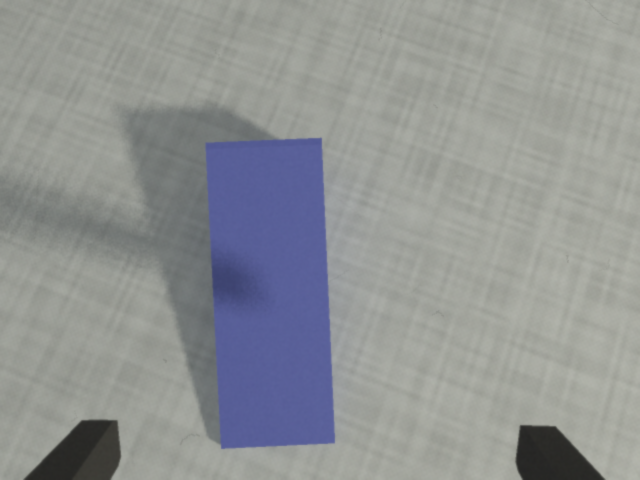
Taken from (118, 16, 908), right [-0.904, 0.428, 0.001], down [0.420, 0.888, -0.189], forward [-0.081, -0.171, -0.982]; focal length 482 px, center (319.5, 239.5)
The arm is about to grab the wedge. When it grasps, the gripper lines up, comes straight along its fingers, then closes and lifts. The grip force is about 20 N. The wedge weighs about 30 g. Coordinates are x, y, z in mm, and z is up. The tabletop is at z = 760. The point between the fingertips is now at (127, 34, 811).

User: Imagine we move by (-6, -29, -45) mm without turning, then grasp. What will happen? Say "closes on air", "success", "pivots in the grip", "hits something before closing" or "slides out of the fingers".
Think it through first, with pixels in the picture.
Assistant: Open fingertips: (167, 299) and (424, 302)
Their height above the table: 6 mm
Way in: clear.
The fingers overlap it by 8 mm from their tips.
Width at the pads: 33 mm
Once gripped, the pads press on it about 5° from head-on.
Weight: about 30 g
Center of mass: (271, 259)
The pads can hold that.
Answer: success

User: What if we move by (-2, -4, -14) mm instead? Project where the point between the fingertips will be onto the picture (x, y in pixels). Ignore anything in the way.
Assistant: (320, 404)
